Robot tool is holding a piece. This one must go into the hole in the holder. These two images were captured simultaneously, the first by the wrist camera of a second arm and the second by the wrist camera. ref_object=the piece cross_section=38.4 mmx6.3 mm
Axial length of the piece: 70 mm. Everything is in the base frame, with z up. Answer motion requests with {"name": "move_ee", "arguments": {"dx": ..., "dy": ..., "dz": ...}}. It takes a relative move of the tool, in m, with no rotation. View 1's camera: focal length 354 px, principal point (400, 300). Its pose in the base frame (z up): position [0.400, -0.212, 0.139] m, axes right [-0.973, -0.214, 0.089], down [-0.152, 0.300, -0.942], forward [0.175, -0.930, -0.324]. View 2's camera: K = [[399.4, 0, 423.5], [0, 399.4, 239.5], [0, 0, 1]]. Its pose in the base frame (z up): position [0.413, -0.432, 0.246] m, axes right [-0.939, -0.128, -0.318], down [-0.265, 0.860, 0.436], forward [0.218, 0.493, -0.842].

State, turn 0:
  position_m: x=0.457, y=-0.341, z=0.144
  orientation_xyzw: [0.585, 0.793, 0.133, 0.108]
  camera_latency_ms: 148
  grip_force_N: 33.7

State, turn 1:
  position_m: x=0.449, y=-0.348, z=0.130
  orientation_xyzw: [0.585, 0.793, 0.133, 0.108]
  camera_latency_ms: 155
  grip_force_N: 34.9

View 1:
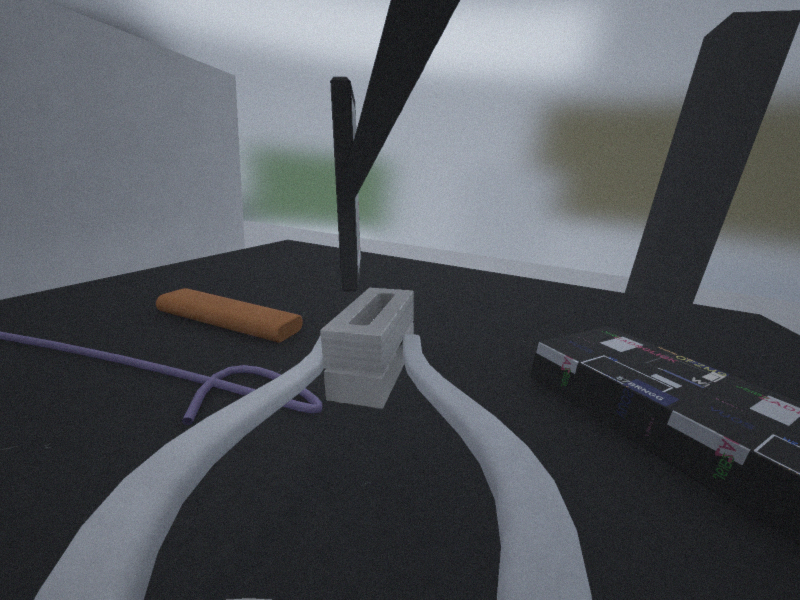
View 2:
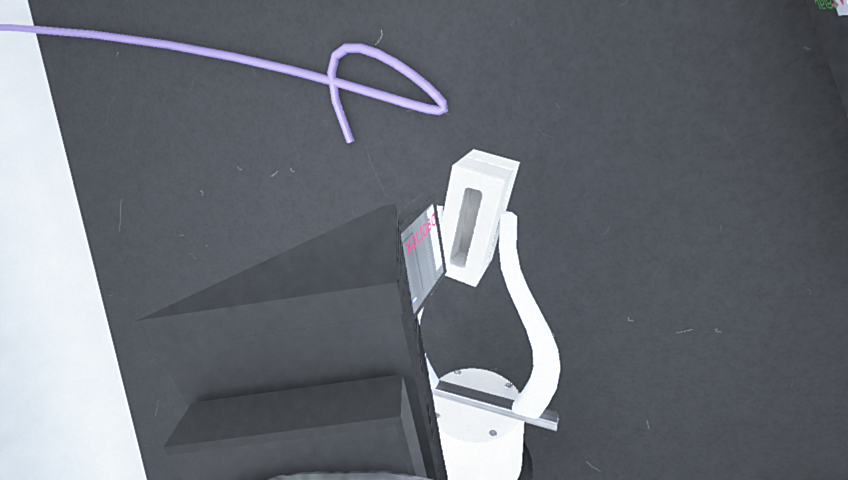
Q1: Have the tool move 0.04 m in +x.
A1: {"name": "move_ee", "arguments": {"dx": 0.040, "dy": 0.000, "dz": 0.000}}

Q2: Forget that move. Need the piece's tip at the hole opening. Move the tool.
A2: {"name": "move_ee", "arguments": {"dx": -0.010, "dy": 0.001, "dz": -0.011}}

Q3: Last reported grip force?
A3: 34.9 N

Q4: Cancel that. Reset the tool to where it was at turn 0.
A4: {"name": "move_ee", "arguments": {"dx": 0.008, "dy": 0.007, "dz": 0.014}}
